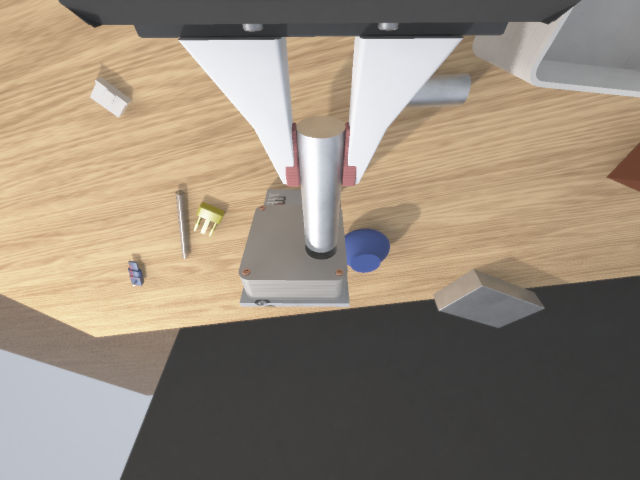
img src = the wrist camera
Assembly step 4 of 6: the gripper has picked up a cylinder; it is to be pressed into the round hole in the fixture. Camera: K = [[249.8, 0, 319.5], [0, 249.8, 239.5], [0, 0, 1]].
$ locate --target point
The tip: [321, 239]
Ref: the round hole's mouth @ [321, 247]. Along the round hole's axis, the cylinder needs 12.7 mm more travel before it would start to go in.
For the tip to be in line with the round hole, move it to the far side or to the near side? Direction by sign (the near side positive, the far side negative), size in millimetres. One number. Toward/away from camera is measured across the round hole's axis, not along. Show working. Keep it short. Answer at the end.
Tip at [321, 239], round hole at [321, 247]
Gap along the axis ≈ 12.7 mm
Pushed straight in, it lands at [320, 252]
Its miss has a component of 5.8 px to the near side
Scale that way ≈ 1.1 px/mm
Offset = 5.8 / 1.1 = 5.3 mm
So: -5.3
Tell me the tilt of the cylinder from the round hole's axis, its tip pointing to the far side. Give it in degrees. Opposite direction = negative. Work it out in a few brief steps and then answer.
Tip at [321, 239]
50 mm back along its center line: [320, 173]
If it were straight, that would be at [322, 170]
The difference has a component of 2.8 px to the near side
At about 1.1 px/mm, that's 2.8 / 1.1 = 2.5 mm
Its tail end leans asin(2.5 / 50) = 3° that way, so its tip points to the far side
So: 3
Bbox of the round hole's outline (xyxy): [305, 235, 337, 259]
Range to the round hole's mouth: 17.3 cm
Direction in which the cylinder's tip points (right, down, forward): [0.01, 0.65, 0.76]
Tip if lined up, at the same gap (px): [321, 234]
